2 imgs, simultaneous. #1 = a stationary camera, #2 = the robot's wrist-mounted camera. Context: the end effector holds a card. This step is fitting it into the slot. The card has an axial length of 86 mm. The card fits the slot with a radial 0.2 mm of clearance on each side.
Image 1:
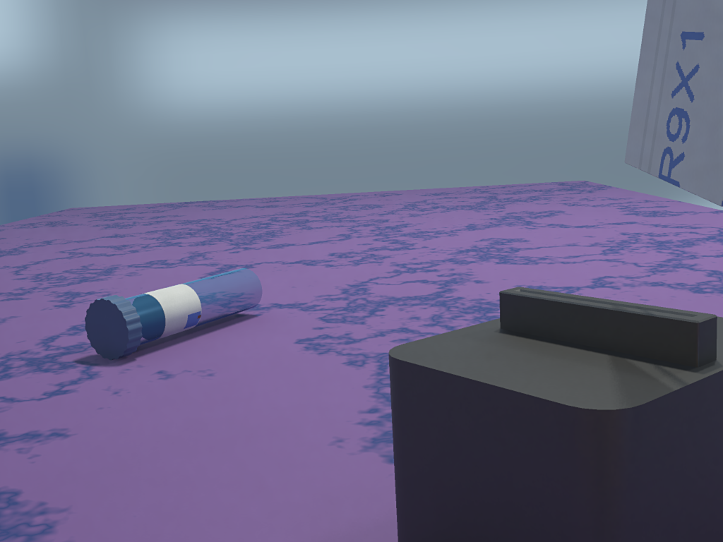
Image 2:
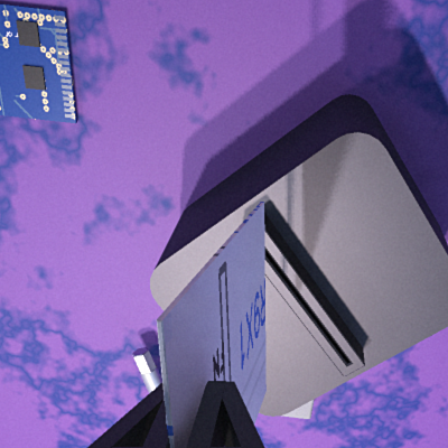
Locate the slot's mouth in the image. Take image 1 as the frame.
[597, 301]
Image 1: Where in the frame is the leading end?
[668, 182]
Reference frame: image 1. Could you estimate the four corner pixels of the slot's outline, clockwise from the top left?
[520, 290], [523, 290], [690, 314], [687, 315]
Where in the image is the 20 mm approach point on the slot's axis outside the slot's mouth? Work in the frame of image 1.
[597, 227]
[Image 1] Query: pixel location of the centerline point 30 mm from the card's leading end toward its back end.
[688, 53]
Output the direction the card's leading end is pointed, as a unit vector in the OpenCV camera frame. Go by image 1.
[-0.04, 0.95, 0.29]
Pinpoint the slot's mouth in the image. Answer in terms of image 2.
[305, 306]
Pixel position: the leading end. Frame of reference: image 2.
[263, 303]
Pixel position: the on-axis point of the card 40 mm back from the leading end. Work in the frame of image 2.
[234, 362]
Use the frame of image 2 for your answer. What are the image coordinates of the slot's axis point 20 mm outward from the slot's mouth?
[304, 337]
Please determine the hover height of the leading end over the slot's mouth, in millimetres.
32.3 mm
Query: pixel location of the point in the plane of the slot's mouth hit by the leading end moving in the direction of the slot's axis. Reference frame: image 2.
[270, 256]
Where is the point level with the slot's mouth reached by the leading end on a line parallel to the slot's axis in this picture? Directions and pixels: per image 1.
[667, 312]
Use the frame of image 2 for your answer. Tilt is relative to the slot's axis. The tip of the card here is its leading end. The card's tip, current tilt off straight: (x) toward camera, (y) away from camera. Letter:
y
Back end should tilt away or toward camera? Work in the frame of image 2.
away
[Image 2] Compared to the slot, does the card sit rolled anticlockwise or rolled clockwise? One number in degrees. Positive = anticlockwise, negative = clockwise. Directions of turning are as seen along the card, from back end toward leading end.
-35
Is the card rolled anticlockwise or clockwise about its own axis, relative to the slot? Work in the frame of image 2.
Clockwise
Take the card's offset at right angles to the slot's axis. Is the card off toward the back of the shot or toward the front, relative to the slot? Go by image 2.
Toward the front
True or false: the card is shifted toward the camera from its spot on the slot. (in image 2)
True
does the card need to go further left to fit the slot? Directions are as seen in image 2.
no
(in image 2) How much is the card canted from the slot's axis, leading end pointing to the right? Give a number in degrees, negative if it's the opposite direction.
6
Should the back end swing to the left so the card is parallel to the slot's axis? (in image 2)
No
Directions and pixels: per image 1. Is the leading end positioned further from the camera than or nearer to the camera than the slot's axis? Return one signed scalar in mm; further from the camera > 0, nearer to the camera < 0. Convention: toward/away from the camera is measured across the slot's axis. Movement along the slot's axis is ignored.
-12.2
